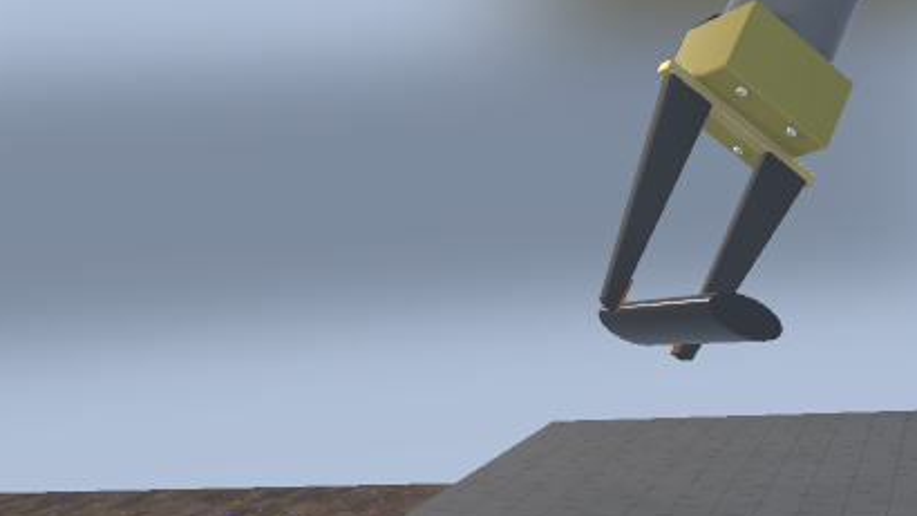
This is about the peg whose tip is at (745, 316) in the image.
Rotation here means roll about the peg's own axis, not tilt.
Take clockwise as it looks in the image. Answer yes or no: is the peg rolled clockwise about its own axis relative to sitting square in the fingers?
No

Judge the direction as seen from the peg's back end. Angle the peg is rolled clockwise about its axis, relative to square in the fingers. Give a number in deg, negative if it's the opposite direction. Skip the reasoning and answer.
+11

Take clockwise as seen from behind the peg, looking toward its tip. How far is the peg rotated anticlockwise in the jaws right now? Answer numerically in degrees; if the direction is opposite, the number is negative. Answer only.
-11
